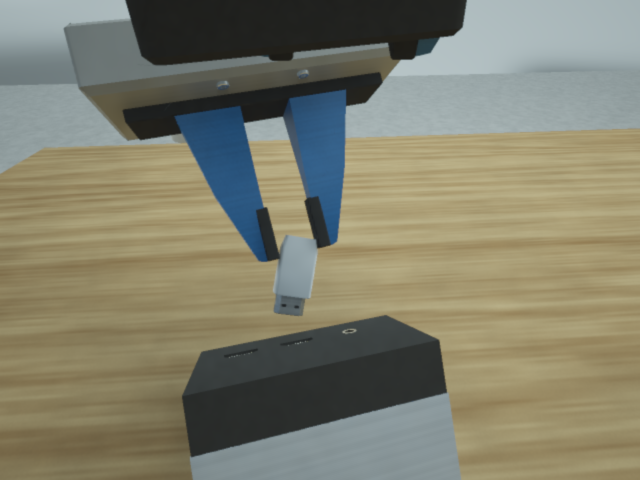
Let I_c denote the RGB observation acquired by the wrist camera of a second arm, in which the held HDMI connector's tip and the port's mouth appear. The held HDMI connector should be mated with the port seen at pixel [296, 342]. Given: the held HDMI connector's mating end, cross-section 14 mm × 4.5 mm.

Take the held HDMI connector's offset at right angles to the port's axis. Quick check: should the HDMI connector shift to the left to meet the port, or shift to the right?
It should shift to the right.
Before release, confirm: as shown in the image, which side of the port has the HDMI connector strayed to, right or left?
Left
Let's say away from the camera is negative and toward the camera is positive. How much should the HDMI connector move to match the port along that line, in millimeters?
+12.7 mm
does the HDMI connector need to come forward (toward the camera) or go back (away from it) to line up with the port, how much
forward, 12.7 mm
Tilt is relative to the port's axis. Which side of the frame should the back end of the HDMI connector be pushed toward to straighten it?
Left
